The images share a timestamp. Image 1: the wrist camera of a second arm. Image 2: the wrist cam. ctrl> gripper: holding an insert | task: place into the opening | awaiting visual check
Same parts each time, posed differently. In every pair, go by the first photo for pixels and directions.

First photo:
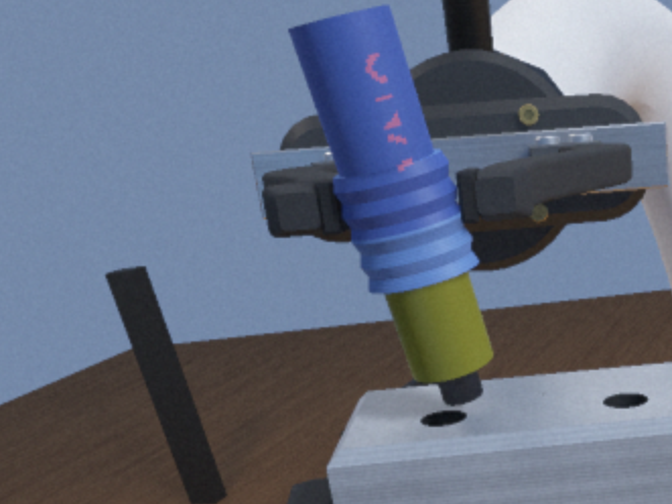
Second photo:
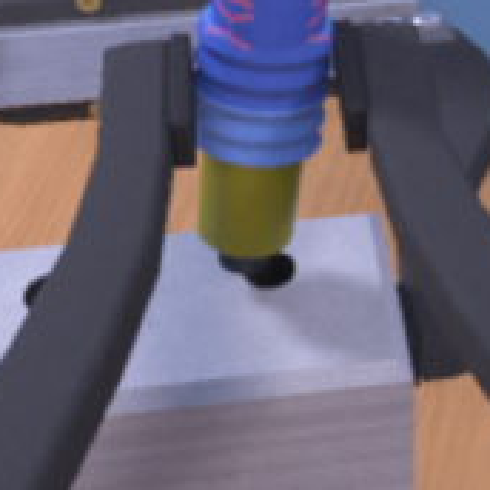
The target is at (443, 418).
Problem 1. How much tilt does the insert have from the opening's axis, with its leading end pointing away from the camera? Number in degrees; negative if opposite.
2
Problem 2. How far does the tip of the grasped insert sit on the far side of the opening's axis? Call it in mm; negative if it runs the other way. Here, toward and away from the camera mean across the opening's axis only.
0
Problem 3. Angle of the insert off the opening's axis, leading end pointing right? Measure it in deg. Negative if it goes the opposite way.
10
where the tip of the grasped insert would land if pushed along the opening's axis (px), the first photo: (466, 414)
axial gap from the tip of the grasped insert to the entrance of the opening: 3 mm

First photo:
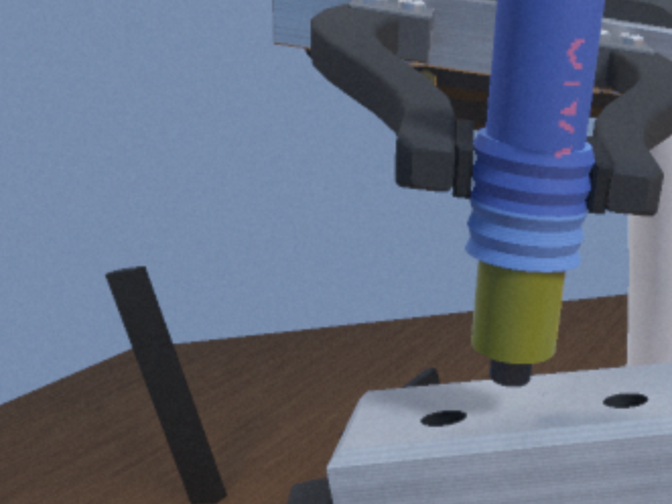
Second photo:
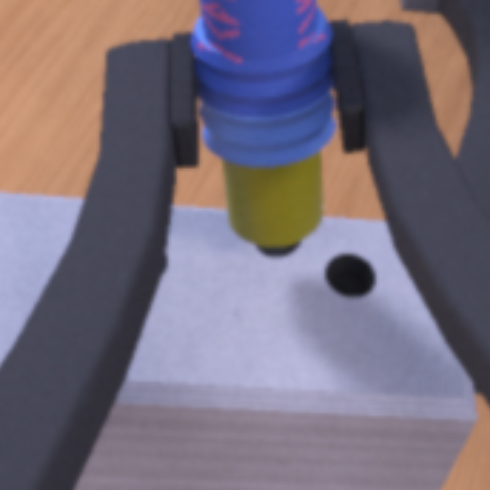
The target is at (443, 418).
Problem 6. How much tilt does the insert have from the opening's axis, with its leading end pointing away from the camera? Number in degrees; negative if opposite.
10
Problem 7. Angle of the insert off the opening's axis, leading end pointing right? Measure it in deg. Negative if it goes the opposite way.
-11
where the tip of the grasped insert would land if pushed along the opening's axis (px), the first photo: (513, 413)
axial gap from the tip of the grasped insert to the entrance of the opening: 5 mm
